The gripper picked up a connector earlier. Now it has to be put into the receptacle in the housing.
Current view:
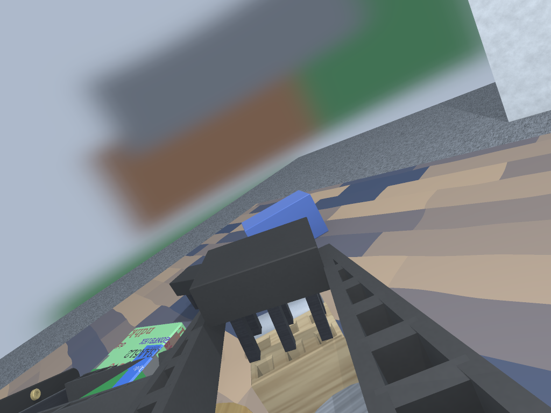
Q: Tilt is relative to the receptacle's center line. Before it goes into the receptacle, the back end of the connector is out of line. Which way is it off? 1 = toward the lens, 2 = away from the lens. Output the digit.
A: 1

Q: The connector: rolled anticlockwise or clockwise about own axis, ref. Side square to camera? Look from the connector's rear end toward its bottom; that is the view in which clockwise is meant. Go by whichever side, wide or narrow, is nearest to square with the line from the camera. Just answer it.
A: clockwise

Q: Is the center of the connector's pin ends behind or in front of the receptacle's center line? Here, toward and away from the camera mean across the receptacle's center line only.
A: in front

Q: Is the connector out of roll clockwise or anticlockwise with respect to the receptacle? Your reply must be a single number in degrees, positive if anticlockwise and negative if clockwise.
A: -7

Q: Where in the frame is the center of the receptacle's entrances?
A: x=291, y=339

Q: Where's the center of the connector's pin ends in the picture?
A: x=289, y=333

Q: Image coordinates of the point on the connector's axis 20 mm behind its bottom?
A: x=268, y=284

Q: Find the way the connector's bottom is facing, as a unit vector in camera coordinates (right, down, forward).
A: [0.35, 0.90, 0.26]

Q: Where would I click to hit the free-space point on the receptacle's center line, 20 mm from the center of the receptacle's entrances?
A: x=266, y=296

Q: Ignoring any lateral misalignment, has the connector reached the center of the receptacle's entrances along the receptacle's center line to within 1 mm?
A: no

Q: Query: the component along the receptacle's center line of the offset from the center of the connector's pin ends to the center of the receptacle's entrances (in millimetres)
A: 8

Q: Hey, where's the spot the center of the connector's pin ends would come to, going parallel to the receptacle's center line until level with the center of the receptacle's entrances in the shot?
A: x=299, y=351

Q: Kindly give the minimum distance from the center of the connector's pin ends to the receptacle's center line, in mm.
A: 8
